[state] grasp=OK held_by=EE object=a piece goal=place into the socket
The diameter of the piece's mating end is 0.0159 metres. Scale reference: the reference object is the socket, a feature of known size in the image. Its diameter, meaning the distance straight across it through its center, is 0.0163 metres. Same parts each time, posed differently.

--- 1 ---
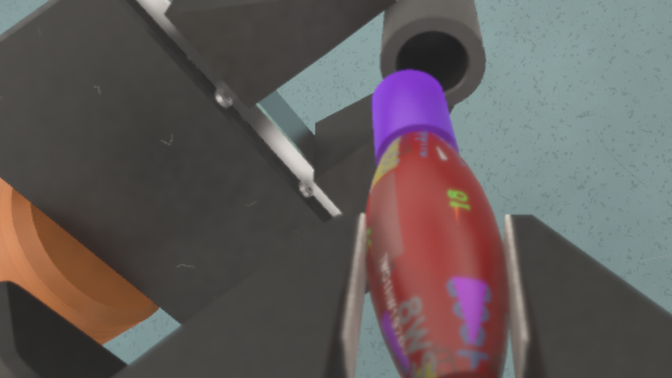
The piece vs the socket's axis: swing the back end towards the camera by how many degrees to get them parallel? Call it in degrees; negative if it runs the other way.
0
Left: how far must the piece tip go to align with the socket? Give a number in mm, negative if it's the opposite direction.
-5.7
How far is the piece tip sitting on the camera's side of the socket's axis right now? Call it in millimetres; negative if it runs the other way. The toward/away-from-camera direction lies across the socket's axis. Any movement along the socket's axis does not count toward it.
-2.1
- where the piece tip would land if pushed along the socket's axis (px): [408, 73]
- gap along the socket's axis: 12.4 mm

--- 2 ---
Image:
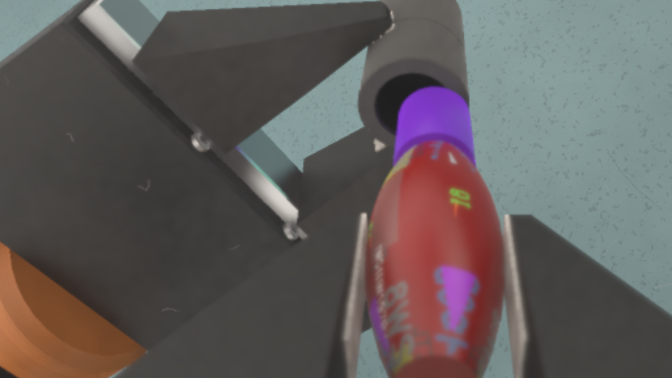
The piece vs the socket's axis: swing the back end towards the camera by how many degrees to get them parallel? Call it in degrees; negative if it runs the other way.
-6
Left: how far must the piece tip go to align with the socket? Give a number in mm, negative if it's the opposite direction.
4.7
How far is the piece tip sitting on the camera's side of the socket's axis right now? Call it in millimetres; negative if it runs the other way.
-2.1
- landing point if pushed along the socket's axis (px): [434, 115]
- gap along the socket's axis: 0.9 mm

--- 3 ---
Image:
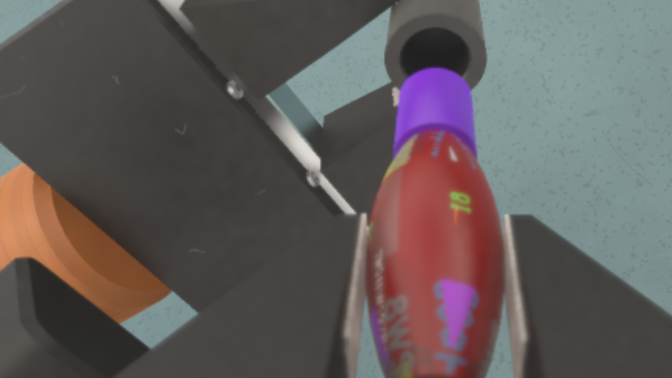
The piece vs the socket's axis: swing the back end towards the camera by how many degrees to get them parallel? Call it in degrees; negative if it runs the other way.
0
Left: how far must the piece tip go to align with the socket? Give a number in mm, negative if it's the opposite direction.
0.0
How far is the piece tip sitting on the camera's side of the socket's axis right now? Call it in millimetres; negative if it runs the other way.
0.0
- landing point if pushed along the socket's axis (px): [435, 60]
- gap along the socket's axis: 17.7 mm

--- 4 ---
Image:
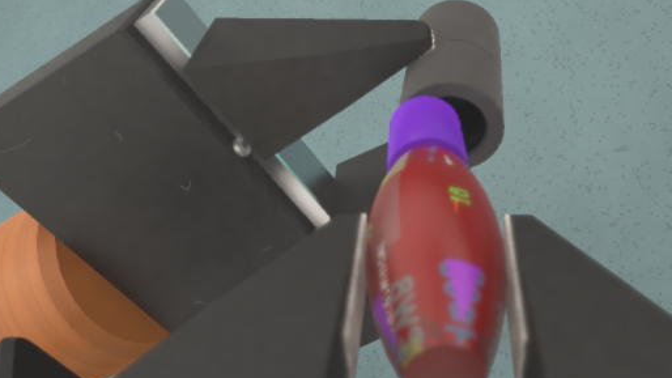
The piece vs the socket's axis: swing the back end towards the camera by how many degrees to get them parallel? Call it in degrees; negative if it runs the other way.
-10
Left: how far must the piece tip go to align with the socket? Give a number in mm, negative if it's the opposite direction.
-5.6
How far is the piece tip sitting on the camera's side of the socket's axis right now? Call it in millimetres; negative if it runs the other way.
1.5
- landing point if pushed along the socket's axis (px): [425, 121]
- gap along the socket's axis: 2.8 mm
